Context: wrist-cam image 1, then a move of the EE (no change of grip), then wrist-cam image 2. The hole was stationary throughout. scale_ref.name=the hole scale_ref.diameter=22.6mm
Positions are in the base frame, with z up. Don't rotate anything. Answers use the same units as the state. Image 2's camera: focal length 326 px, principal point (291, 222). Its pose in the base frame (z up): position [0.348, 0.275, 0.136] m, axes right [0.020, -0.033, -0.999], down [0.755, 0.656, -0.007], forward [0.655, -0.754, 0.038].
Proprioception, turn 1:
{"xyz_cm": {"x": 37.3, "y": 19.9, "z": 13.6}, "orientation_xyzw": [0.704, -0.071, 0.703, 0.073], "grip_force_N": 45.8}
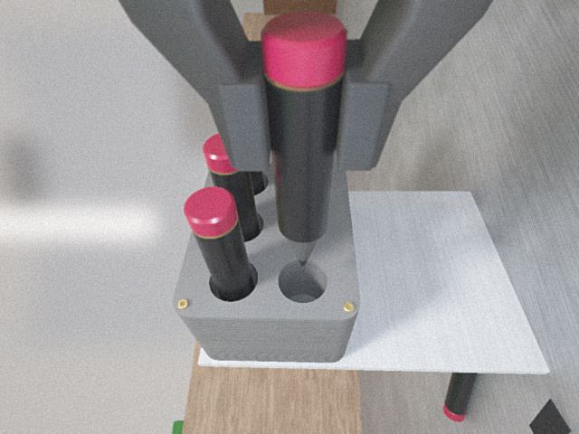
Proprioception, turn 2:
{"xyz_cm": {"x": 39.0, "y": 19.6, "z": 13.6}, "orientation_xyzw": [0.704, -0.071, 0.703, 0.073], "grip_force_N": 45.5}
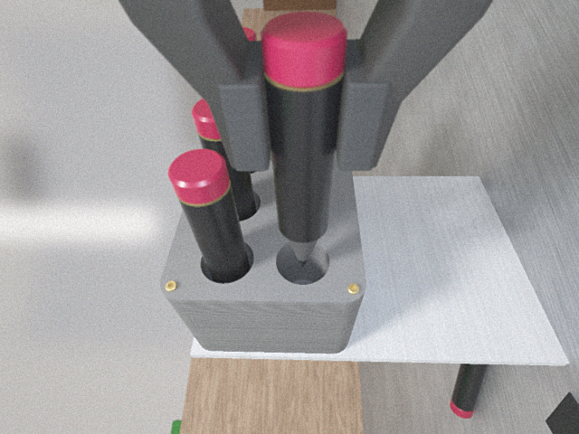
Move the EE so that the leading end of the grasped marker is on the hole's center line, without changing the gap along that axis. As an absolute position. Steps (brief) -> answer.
Now at {"x": 39.0, "y": 19.6, "z": 13.6}
Move by {"x": -0.1, "y": -0.3, "z": 0.0}
x: 39.0 - 0.1 = 38.9
y: 19.6 - 0.3 = 19.3
z: 13.6 + 0.0 = 13.6
=> {"x": 38.9, "y": 19.3, "z": 13.6}
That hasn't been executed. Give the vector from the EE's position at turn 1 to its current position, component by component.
{"x": 1.7, "y": -0.3, "z": 0.0}
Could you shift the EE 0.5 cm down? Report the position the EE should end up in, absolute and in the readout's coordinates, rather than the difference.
{"x": 39.0, "y": 19.6, "z": 13.1}
